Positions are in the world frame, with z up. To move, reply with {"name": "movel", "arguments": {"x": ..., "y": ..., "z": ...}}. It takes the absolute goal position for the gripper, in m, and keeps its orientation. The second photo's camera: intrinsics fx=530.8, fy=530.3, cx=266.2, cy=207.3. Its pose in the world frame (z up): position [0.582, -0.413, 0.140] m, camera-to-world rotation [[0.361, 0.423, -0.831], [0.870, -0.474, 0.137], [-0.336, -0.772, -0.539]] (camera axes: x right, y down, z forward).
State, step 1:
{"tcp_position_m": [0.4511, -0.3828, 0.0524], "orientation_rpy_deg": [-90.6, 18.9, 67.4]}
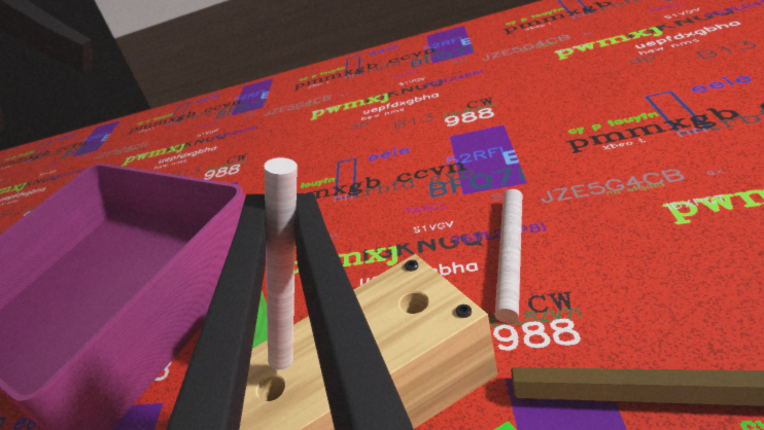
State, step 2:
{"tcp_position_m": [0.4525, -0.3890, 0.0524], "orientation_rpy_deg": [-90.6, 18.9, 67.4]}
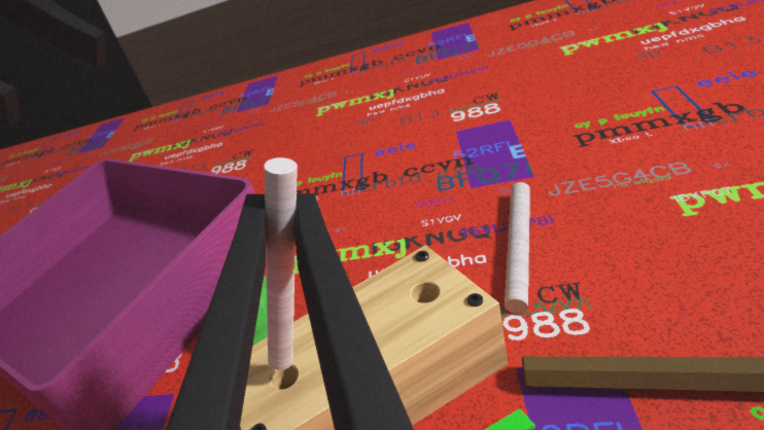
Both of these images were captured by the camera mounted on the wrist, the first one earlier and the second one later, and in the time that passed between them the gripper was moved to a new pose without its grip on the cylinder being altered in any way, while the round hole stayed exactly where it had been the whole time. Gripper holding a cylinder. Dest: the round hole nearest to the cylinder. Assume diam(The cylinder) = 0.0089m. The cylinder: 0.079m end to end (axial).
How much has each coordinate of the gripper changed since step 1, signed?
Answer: [0.0014, -0.0062, 0.0000]

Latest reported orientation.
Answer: [-90.6, 18.9, 67.4]
